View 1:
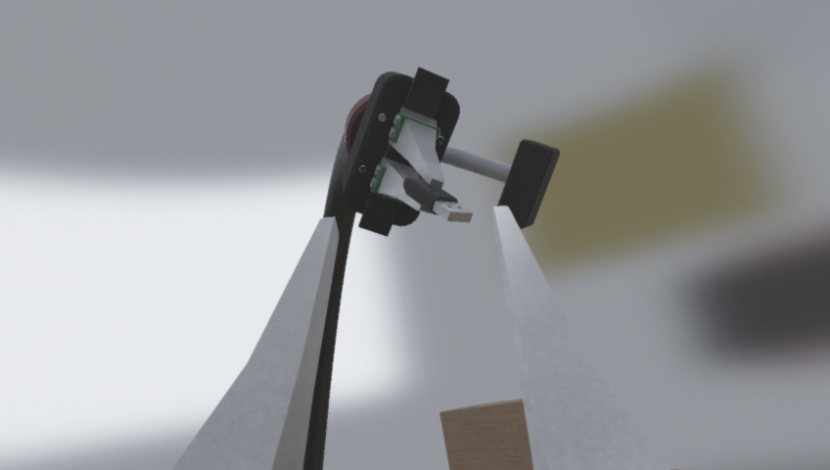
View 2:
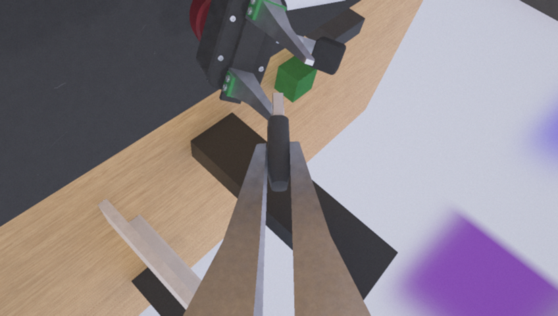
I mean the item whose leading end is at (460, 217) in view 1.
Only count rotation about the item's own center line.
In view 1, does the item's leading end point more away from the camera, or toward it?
toward
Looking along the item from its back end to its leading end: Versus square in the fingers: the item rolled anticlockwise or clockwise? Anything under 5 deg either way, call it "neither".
clockwise
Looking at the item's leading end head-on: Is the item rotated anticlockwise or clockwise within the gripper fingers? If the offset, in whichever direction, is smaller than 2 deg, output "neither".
anticlockwise
